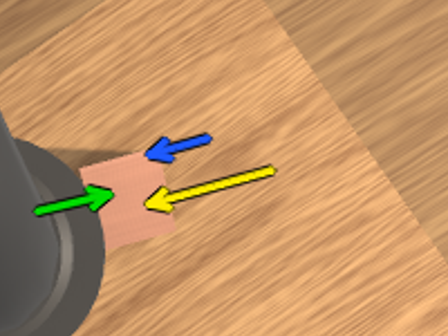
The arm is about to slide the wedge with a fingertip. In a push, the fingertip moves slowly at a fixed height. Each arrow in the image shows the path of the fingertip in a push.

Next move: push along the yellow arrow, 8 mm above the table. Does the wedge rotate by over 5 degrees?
Yes
